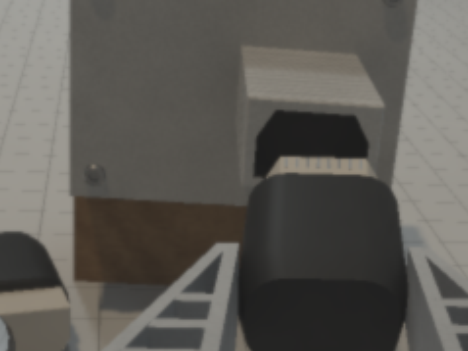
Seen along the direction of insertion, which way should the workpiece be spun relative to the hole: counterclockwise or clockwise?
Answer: It should be spun clockwise.

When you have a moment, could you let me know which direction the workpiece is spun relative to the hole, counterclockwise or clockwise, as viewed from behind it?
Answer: Counterclockwise

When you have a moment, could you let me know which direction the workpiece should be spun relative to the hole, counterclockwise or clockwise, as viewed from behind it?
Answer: Clockwise

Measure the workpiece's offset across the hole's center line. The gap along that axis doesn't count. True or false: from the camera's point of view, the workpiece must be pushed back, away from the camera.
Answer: False

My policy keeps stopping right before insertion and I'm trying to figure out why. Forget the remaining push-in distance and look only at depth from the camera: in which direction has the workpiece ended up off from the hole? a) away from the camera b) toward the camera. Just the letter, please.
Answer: a

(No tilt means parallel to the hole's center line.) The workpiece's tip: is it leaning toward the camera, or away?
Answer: toward

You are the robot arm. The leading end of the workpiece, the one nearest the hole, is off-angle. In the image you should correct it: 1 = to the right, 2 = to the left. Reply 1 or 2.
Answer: 2

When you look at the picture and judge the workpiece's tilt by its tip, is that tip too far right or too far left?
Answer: The tip is too far right.
